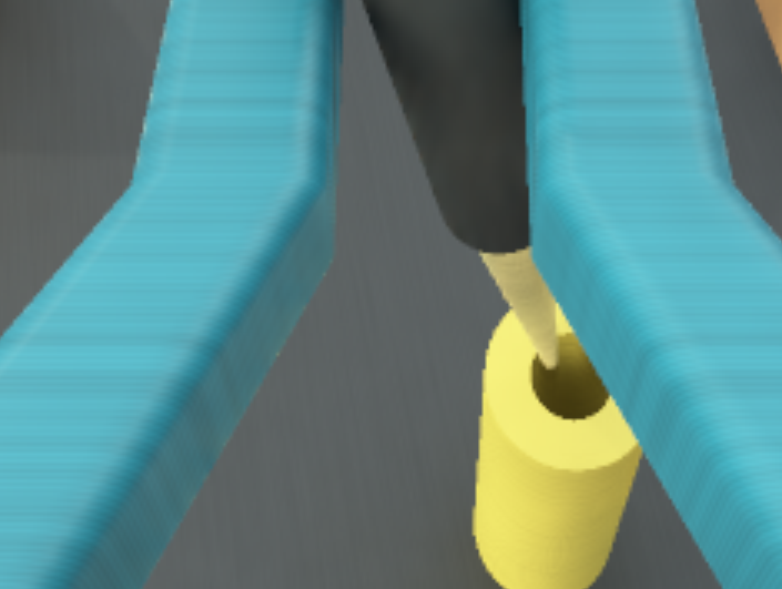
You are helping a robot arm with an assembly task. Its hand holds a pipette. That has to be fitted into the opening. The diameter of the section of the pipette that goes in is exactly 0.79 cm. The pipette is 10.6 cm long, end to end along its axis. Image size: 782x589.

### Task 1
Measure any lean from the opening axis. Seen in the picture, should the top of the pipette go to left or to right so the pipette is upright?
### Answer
right
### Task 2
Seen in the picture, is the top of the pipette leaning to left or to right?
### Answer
left
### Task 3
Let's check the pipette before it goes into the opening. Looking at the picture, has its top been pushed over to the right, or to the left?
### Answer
Left
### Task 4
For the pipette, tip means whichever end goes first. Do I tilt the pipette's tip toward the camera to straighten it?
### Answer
Yes.
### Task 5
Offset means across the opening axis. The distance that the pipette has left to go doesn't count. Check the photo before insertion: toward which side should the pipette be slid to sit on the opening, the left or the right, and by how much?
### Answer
The right, 2.4 mm
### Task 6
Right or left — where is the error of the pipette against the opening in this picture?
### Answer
Left
